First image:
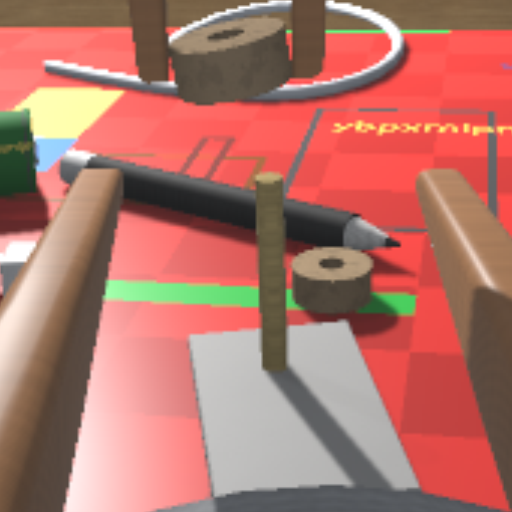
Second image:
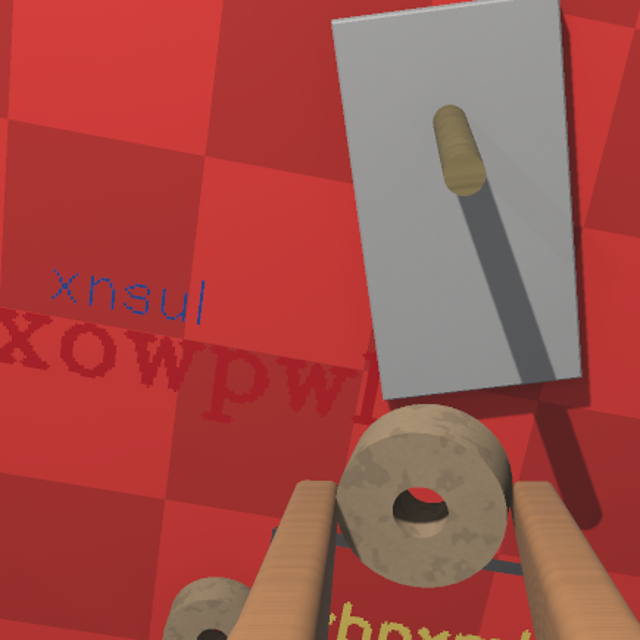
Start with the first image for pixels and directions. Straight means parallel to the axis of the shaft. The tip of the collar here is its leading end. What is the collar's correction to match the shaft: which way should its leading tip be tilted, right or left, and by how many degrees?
Left, 9 degrees
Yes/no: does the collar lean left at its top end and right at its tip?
yes
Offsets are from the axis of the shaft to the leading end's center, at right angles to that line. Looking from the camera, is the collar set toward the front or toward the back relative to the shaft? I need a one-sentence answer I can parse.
It is set toward the front.
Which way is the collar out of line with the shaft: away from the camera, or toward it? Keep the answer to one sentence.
It is out of line toward the camera.
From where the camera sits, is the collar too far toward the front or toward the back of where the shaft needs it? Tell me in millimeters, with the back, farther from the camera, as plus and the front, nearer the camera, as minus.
-38.8 mm
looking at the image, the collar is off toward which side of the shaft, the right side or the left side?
the left side
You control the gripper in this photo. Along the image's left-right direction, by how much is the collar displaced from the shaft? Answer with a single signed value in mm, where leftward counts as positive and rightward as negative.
+6.6 mm
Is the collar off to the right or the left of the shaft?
It's off to the left.
